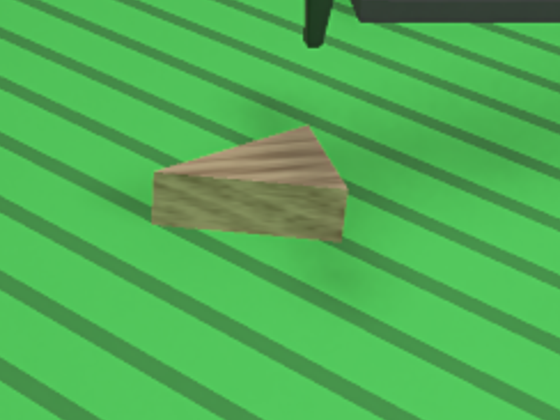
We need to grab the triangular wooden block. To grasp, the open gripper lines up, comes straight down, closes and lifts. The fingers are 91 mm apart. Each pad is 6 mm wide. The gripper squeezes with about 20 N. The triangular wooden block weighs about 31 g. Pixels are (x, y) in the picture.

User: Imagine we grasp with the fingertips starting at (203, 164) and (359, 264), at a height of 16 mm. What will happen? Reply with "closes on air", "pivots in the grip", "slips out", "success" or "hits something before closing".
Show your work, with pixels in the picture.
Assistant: Way in: clear.
The fingers overlap it by 10 mm from their tips.
Width at the pads: 25 mm
Once gripped, the pads press on it about 20° from head-on.
Weight: about 31 g
Center of mass: (268, 187), 13 mm horizontally from the middle of where it's gripped
The pads can hold that.
Answer: success
